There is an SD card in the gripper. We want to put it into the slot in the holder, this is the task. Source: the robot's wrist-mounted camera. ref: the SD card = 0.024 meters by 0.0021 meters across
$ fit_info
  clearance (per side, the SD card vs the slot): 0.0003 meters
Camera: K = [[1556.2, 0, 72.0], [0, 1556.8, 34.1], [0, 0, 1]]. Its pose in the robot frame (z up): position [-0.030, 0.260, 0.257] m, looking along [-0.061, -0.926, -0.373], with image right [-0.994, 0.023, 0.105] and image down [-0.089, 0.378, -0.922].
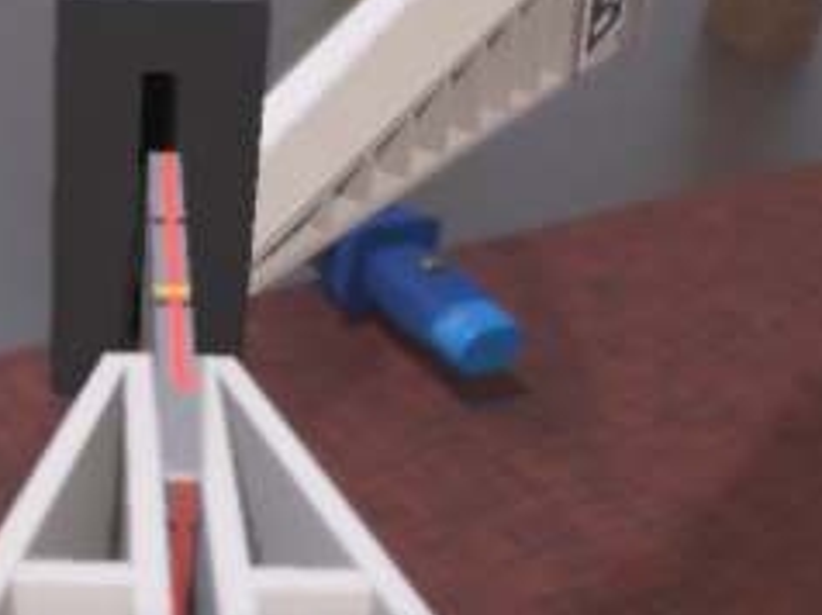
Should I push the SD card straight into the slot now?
Yes. It's lined up and straight, so guide it straight in.
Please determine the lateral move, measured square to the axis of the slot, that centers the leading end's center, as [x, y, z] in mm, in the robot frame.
[0.0, 0.0, 0.0]
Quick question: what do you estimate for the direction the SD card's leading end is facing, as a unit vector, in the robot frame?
[-0.04, -1.00, 0.08]
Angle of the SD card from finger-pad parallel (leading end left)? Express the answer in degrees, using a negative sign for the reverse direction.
0
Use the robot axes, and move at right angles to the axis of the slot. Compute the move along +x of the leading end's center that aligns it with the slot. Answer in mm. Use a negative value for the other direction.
0
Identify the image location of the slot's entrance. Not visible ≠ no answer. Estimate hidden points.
(153,211)
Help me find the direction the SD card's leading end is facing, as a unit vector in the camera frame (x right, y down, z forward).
[0.02, -0.44, 0.90]
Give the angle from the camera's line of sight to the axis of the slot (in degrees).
33
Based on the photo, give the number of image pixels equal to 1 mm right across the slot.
12.7
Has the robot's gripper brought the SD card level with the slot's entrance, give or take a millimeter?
no
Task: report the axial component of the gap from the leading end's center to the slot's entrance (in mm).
11
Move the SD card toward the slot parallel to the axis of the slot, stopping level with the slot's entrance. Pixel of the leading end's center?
(153,211)
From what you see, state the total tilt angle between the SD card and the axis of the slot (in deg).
0
